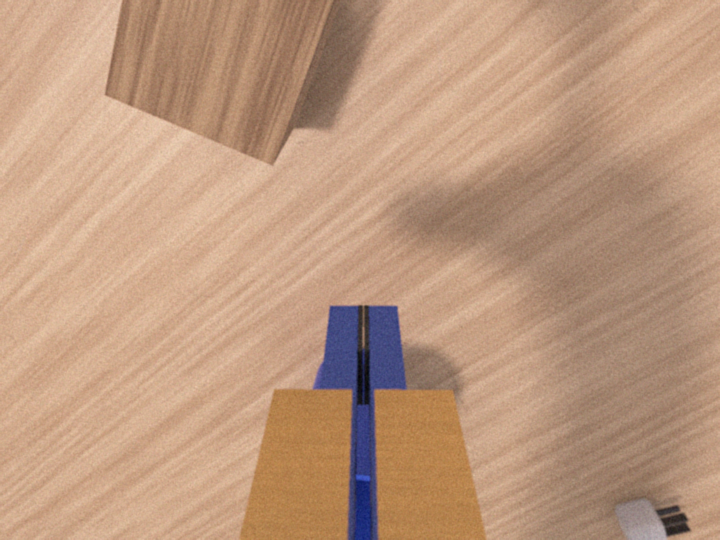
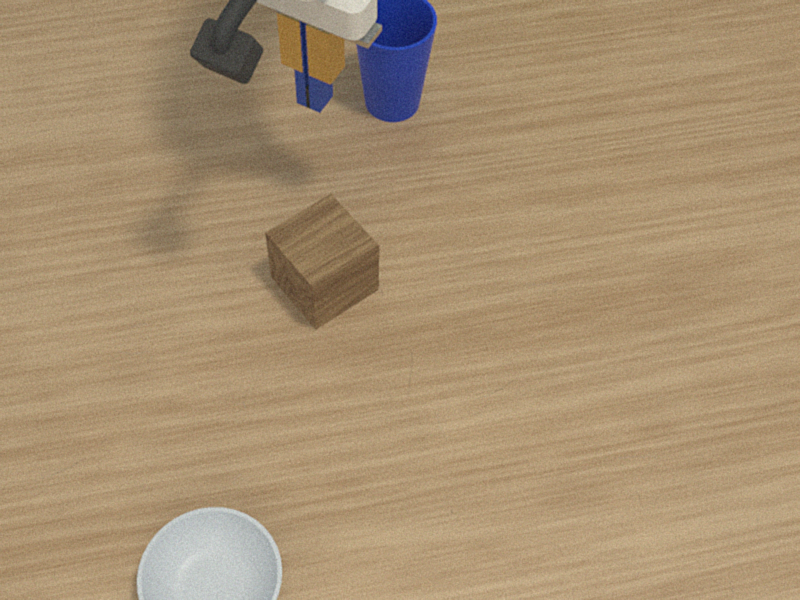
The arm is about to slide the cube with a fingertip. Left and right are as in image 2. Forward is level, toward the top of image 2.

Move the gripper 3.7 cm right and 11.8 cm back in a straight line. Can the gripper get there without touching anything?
Yes.
